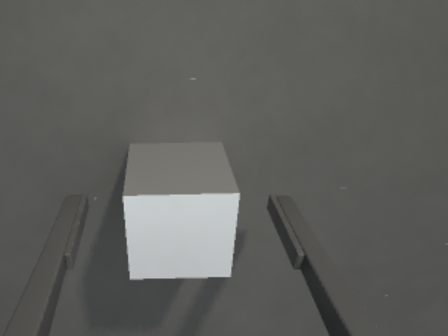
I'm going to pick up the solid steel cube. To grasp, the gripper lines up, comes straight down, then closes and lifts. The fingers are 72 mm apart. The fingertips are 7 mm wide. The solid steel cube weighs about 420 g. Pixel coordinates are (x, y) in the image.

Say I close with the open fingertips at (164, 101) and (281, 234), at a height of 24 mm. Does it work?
No
